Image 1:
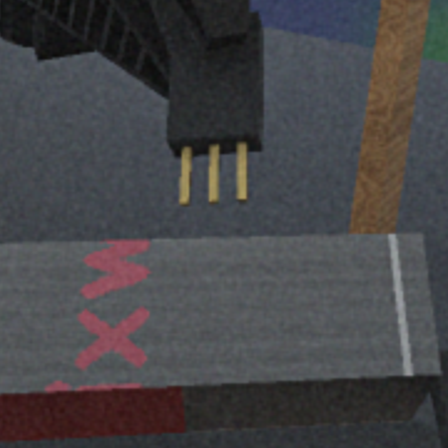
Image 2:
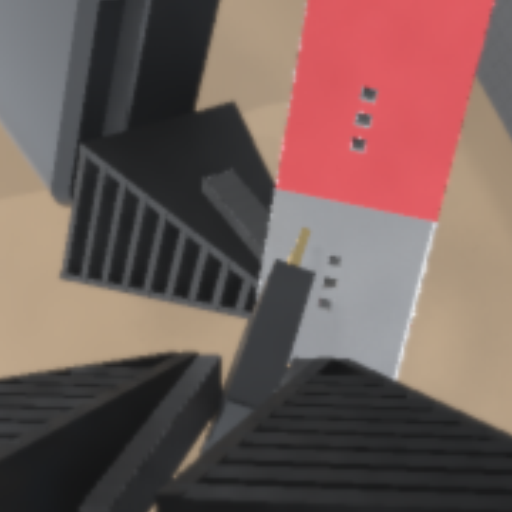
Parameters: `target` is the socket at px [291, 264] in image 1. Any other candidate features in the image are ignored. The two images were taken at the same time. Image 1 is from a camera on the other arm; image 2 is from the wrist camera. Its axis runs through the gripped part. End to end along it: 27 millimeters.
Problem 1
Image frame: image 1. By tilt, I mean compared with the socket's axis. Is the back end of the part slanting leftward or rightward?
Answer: It slants rightward.

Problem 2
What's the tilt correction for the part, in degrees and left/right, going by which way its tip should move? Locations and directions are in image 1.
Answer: 2° right

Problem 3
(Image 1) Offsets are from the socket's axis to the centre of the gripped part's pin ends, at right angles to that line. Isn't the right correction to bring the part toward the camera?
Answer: No

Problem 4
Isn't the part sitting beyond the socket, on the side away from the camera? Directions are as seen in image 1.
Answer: No

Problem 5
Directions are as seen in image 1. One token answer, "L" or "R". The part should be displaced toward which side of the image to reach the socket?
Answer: R

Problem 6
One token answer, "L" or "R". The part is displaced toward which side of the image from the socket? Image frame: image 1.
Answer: L

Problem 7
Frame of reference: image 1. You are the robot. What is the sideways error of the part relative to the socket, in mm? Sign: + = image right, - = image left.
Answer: -9.1 mm
